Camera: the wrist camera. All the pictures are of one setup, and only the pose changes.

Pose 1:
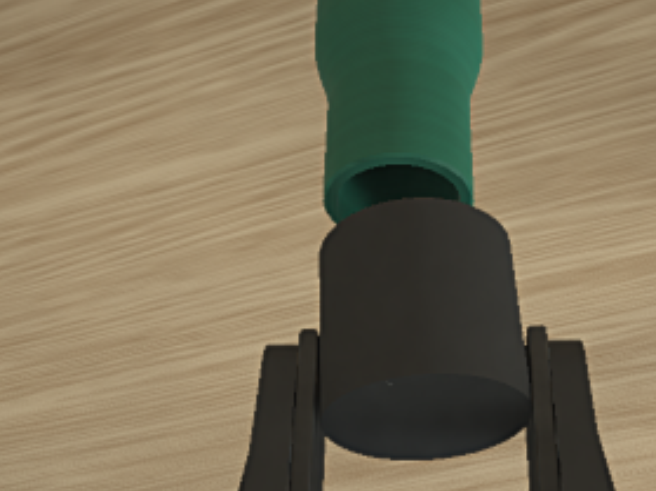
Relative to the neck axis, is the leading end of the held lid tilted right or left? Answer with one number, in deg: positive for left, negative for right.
3.1

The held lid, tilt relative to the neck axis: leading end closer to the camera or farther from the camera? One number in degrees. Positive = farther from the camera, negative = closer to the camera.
-0.8
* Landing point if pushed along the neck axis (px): [414, 211]
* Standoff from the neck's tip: 6.8 mm

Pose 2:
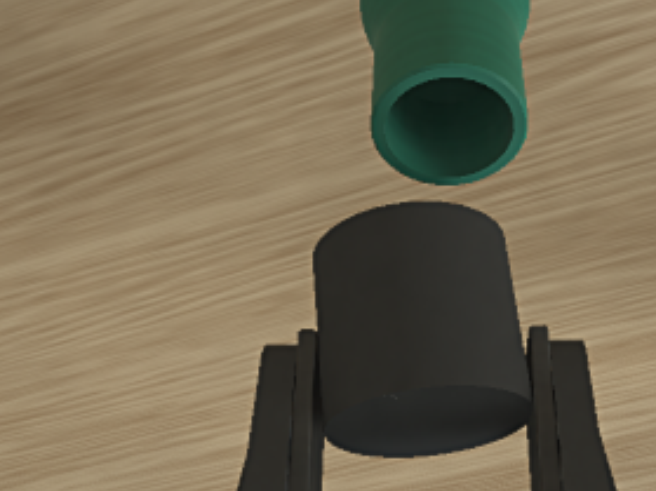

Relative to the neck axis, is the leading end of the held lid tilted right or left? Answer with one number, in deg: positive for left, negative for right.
5.8

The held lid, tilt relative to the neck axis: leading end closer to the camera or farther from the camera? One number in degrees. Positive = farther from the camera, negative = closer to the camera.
-14.4
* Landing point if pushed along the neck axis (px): [409, 196]
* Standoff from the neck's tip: 10.2 mm

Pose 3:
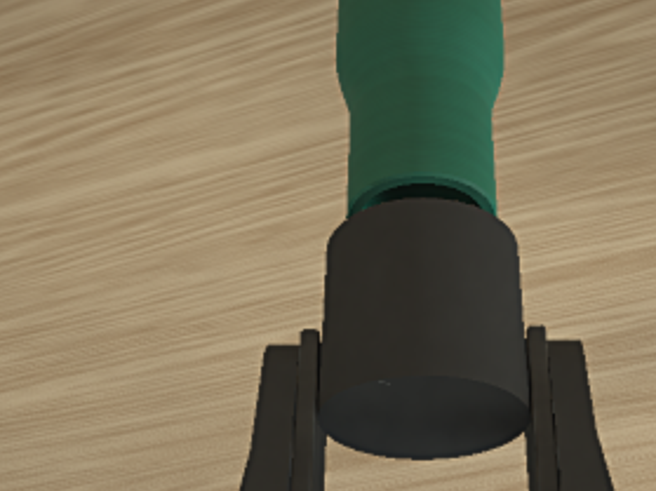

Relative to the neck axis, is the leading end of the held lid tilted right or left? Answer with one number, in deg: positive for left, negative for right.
0.0

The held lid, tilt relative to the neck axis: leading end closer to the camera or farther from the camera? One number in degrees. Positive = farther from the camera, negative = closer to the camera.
0.0
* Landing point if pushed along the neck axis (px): [421, 220]
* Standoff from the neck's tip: 5.2 mm

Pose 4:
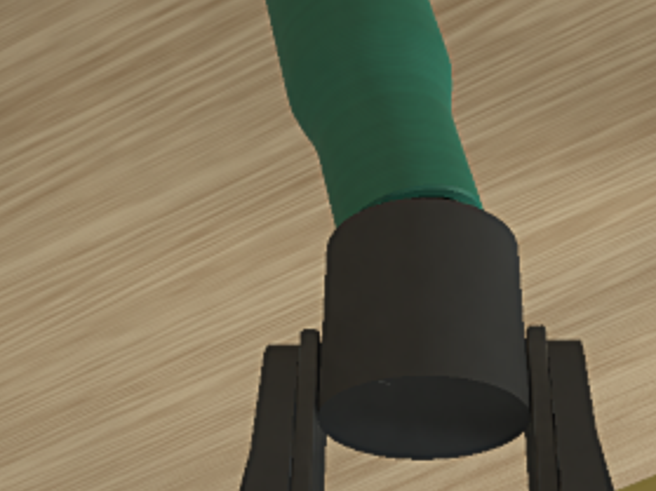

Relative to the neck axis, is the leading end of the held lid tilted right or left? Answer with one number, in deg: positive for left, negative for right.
-13.1
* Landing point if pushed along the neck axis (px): [413, 222]
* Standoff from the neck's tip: 5.0 mm

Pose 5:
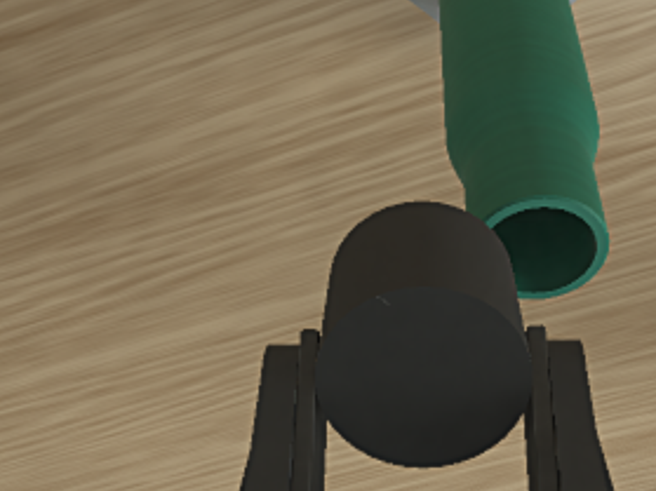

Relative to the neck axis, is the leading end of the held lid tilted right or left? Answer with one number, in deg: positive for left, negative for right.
1.6

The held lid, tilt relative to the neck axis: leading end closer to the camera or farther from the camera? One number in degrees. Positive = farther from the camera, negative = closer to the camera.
15.4
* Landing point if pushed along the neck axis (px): [420, 244]
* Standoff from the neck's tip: 8.2 mm

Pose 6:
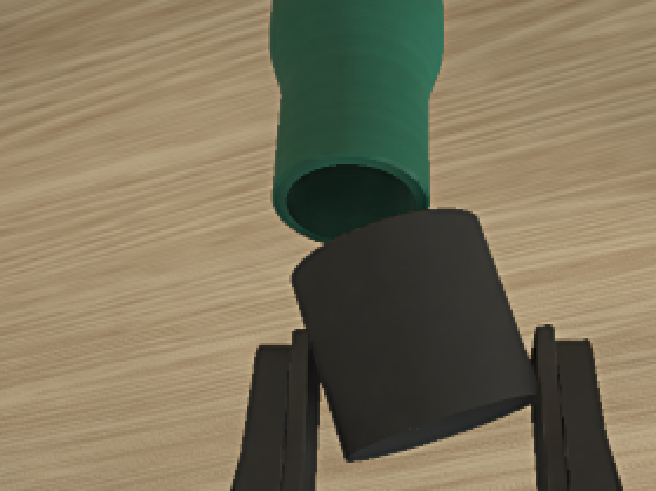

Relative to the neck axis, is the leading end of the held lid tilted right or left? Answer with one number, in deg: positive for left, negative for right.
18.6

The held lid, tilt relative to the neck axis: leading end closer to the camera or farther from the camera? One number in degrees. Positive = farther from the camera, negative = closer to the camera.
-15.9
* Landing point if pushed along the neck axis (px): [385, 217]
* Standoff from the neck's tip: 5.2 mm

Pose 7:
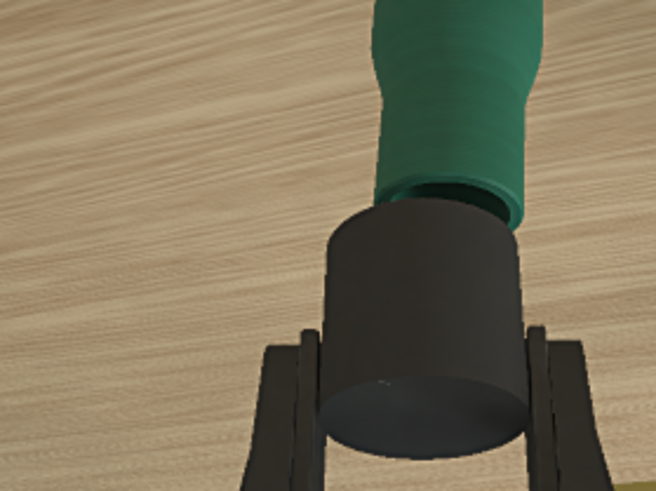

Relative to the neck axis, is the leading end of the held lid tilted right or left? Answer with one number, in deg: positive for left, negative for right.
3.6

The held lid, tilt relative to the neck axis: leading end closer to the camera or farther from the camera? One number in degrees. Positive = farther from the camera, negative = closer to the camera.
4.7
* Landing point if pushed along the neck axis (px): [424, 213]
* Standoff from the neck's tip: 5.9 mm

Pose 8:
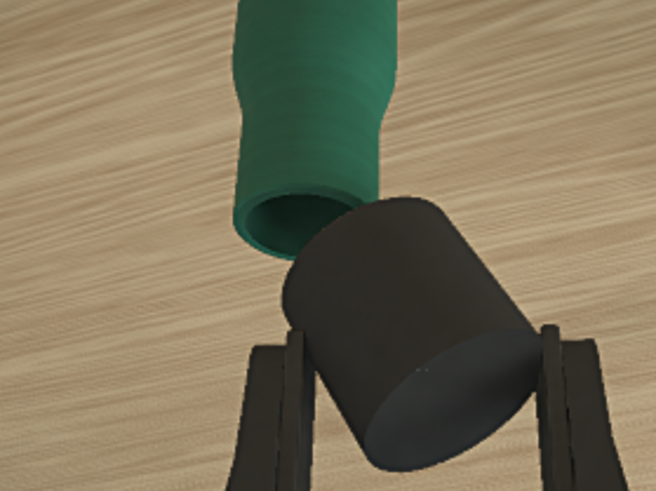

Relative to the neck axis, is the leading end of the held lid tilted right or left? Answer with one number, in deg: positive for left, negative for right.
27.2

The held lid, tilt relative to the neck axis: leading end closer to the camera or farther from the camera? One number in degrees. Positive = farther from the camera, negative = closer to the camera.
13.0
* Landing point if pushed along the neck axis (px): [368, 215]
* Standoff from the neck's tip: 8.4 mm
